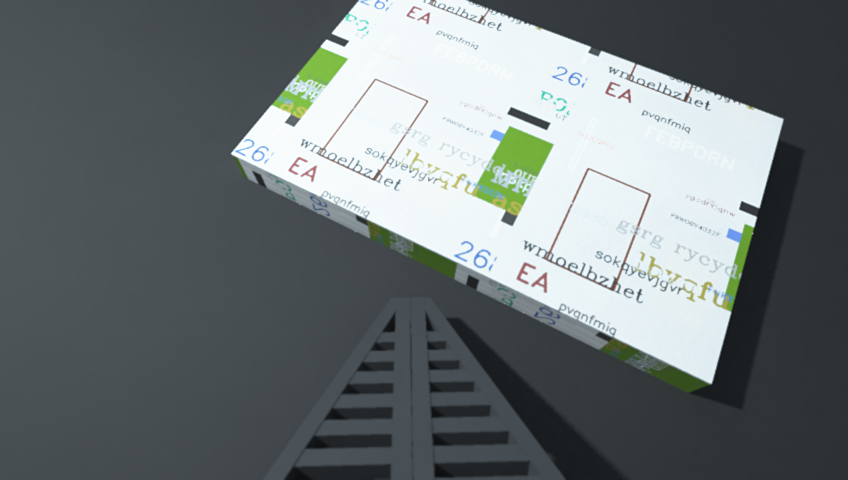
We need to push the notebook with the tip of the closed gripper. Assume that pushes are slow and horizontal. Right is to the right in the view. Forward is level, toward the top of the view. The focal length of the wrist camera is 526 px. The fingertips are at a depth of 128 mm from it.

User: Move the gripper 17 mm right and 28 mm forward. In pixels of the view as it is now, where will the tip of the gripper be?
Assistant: (476, 207)

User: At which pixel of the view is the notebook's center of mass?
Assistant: (512, 147)

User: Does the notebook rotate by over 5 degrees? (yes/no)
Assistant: no
